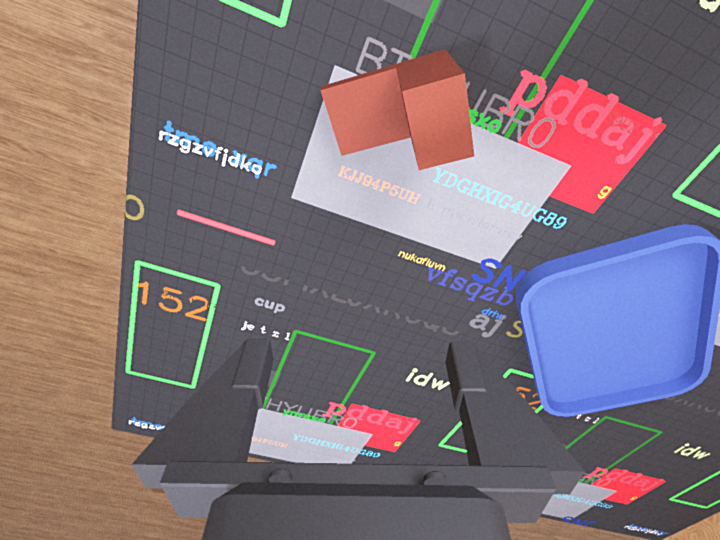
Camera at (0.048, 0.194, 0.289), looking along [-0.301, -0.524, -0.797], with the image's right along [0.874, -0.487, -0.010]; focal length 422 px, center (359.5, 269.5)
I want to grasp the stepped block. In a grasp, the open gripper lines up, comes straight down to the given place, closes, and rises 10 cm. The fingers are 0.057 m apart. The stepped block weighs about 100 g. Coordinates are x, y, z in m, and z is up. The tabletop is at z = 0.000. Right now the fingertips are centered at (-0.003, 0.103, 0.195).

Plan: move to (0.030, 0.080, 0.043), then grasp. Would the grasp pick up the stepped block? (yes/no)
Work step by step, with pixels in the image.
Open fingertips: (381, 169) and (473, 170)
Their height above the table: 0.043 m
Way in: clear.
Between the pads: nothing. They close 0.005 m to the side of it.
Answer: no
